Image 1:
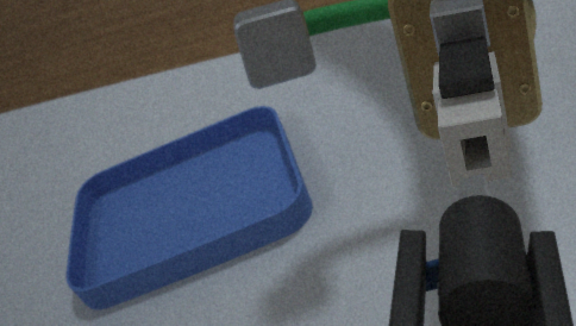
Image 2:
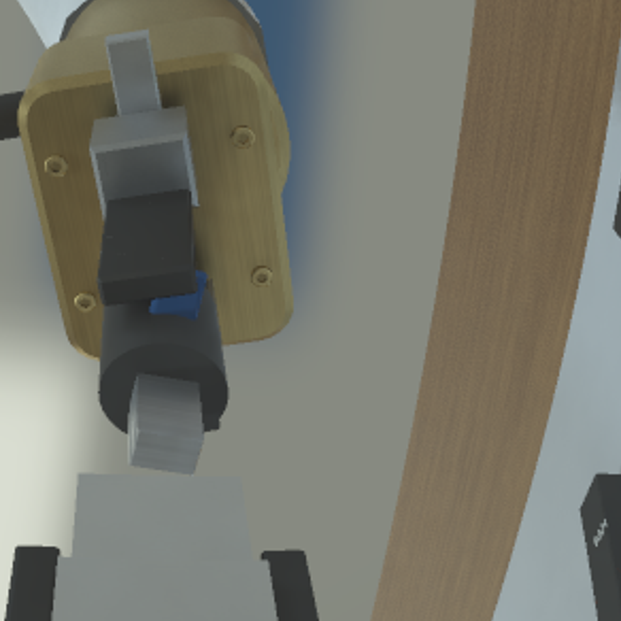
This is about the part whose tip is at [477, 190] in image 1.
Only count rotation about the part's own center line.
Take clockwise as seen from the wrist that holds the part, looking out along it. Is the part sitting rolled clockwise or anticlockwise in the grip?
Anticlockwise

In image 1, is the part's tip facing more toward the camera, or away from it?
Away
